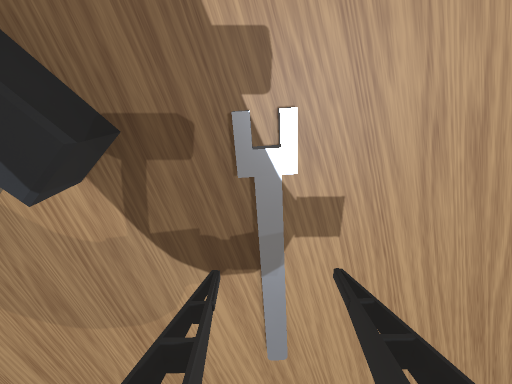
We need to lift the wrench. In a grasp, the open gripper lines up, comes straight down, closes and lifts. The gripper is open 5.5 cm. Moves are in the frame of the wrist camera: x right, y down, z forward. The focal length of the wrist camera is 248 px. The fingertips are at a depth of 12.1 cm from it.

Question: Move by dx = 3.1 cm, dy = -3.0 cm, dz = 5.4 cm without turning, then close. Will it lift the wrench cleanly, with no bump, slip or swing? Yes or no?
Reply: No

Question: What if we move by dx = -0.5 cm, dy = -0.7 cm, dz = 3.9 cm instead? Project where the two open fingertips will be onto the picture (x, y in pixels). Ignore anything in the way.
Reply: (221, 242) and (307, 241)

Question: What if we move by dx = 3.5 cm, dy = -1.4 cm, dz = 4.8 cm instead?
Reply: (282, 230) and (362, 228)

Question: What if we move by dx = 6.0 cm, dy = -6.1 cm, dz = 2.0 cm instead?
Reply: (332, 155) and (428, 154)

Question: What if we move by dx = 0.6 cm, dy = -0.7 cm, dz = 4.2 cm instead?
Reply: (238, 241) and (322, 240)
